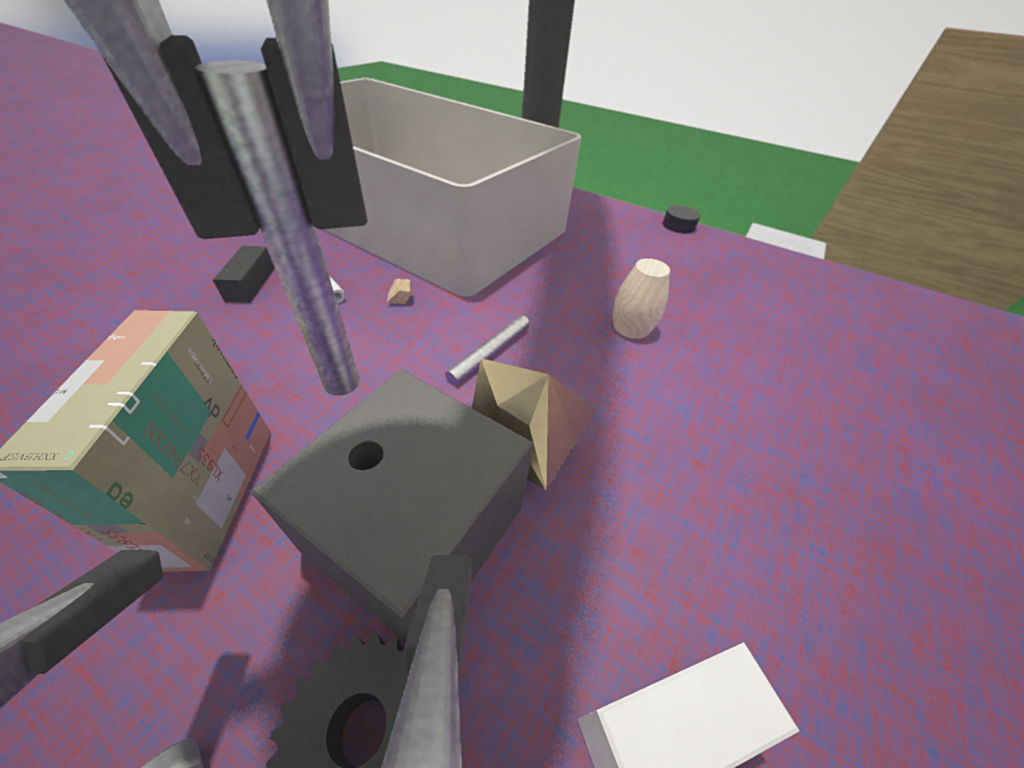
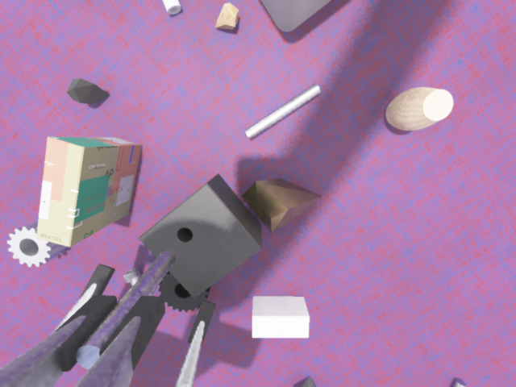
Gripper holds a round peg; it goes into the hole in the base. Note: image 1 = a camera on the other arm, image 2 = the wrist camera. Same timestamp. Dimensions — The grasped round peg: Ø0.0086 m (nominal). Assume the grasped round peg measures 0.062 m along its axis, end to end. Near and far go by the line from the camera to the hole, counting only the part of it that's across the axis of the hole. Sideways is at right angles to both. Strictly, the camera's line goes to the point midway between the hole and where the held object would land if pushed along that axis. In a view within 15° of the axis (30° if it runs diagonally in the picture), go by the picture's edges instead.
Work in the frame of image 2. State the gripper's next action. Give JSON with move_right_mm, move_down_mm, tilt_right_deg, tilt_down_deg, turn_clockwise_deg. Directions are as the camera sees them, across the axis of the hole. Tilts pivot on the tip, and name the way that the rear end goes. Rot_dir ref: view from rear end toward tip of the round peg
{"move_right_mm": -0.4, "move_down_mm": 0.0, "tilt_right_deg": 0, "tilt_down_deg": 0, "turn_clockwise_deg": 0}
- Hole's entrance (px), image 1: x=365, y=454
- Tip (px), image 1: x=342, y=382
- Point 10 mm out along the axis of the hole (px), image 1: x=358, y=435
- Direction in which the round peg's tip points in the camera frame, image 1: [-0.06, 0.68, 0.73]
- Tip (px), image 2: x=167, y=257
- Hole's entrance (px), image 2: x=184, y=235
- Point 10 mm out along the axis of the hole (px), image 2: x=179, y=241
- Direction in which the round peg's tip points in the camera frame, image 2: [0.00, -0.21, 0.98]
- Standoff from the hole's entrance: 31.6 mm
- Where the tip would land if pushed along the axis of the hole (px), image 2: x=185, y=235
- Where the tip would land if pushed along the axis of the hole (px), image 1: x=367, y=454
